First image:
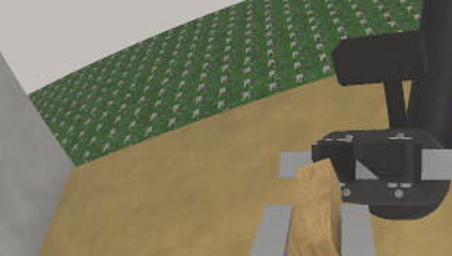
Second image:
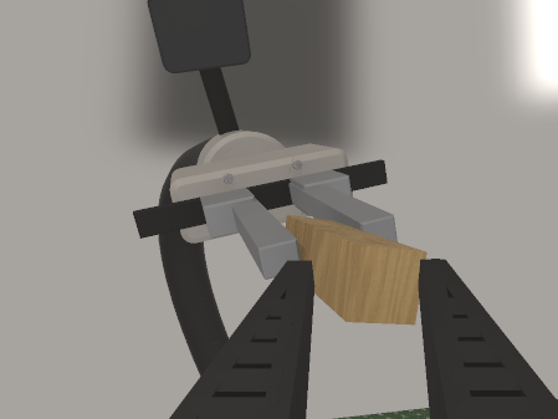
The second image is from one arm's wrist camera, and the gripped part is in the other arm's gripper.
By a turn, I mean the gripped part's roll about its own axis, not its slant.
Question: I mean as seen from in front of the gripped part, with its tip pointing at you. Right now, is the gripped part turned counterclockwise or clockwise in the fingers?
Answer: Clockwise
